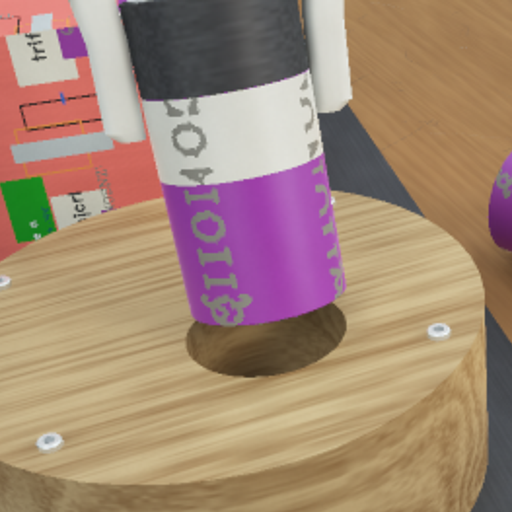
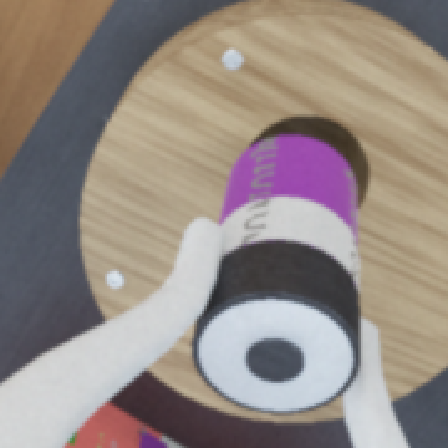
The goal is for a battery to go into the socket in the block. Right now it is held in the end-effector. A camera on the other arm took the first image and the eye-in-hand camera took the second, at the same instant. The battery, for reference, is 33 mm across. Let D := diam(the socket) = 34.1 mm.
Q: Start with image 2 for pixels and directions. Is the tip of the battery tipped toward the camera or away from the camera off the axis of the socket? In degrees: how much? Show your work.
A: Tip at (292, 191)
50 mm back along its center line: (279, 321)
If it were straight, that would be at (310, 280)
The difference has a component of 36.8 px away from the camera
At about 4.36 px/mm, that's 36.8 / 4.36 = 8.4 mm
Its rear end leans asin(8.4 / 50) = 10° that way, so its tip points toward the camera
=> toward, 10 degrees
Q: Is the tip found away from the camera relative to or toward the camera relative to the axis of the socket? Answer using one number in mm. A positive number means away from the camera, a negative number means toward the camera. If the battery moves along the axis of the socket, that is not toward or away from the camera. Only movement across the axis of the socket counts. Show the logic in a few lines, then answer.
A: Image 2: tip at (292, 191), socket at (305, 178)
Image 1: tip at (269, 299), socket at (266, 331)
Let g be the gap along the axis, d the offset away from image 2's camera, and s the offset to the right in image 2
s ≈ -4.0 mm
In image 2 it looks 2.5 mm out along the axis: 0.35 g + 0.94 d + 0.03 s = 2.5
In image 1 it looks 6.4 mm out along the axis: 0.86 g + 0.3 d - 0.42 s = 6.4
Solving: g = 5.2 mm, d = 0.9 mm
=> 0.9
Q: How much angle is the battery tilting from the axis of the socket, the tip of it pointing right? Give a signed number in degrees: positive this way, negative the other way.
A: 9
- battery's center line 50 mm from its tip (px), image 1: (218, 49)
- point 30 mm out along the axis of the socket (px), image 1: (244, 199)
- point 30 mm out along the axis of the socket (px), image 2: (316, 223)
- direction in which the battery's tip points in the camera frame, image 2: [0.02, -0.43, 0.90]
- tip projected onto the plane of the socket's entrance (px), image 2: (290, 184)
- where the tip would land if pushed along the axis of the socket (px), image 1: (272, 321)
